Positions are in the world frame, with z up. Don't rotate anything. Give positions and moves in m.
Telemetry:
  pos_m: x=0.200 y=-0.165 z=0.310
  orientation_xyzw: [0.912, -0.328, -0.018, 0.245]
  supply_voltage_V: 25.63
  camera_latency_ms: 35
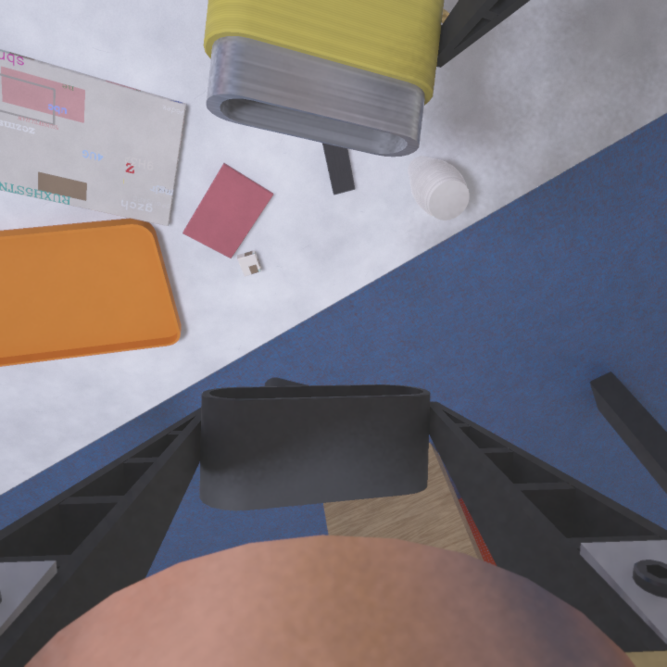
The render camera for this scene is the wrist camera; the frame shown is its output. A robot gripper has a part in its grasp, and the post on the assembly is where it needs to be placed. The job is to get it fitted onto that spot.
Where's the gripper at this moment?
x=0.200 y=-0.165 z=0.310

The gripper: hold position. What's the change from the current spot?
x=0.000 y=0.000 z=0.000

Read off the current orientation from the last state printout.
[0.912, -0.328, -0.018, 0.245]
